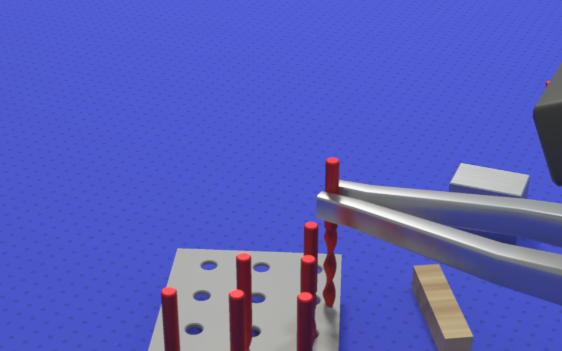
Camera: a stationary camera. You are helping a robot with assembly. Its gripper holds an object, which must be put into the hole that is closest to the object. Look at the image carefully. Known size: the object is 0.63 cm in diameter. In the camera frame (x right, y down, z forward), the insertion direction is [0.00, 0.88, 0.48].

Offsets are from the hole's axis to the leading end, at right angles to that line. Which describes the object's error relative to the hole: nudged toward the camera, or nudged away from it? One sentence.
It's nudged toward the camera.

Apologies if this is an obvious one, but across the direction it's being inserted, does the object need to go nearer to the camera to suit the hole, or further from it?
further
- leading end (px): (328, 304)
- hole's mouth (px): (311, 299)
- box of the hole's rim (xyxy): [303, 294, 320, 304]
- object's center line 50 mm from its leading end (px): (331, 212)
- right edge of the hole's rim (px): (320, 300)
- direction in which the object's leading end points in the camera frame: [0.00, 0.88, 0.48]
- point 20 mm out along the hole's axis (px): (312, 264)

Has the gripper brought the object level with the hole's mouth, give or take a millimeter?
yes
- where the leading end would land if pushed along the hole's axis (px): (328, 304)
